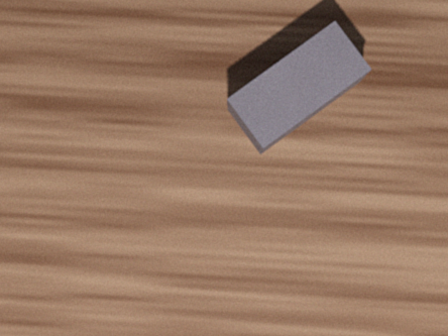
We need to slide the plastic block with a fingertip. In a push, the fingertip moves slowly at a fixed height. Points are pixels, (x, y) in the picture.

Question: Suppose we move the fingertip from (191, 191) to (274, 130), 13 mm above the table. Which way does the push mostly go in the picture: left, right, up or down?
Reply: right

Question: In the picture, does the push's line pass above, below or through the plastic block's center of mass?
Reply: Below it

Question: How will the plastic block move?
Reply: It slides, and turns counterclockwise by about 20° (seen from above).
